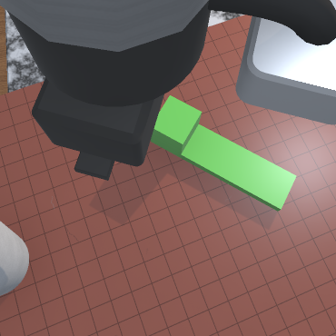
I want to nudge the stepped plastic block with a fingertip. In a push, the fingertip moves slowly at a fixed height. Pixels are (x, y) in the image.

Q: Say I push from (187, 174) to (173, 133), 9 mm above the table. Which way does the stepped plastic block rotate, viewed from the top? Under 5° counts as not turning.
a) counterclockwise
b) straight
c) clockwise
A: c
